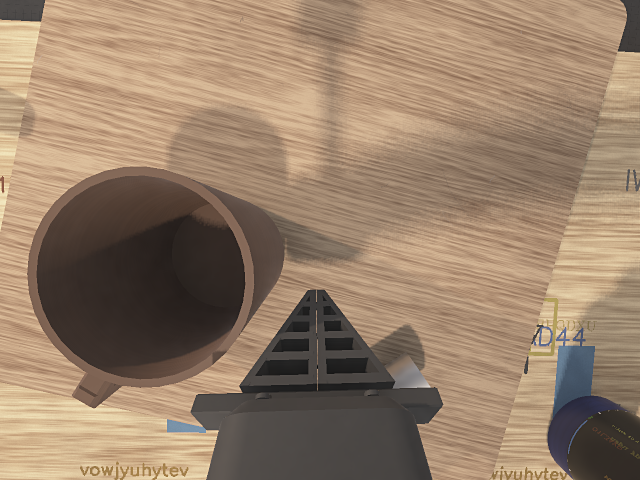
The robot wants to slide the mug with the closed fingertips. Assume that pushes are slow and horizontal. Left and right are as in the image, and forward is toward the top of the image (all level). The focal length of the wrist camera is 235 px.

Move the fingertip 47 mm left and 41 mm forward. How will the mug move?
It slides, and turns counterclockwise by about 25° (seen from above).

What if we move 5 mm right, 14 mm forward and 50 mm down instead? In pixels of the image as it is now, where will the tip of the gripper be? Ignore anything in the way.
(322, 258)

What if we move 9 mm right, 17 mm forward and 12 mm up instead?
(335, 269)

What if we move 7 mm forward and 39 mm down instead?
(316, 271)

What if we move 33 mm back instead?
(316, 355)

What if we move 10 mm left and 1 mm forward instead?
(297, 294)

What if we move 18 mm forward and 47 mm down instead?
(316, 254)

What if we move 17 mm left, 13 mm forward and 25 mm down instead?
(289, 265)
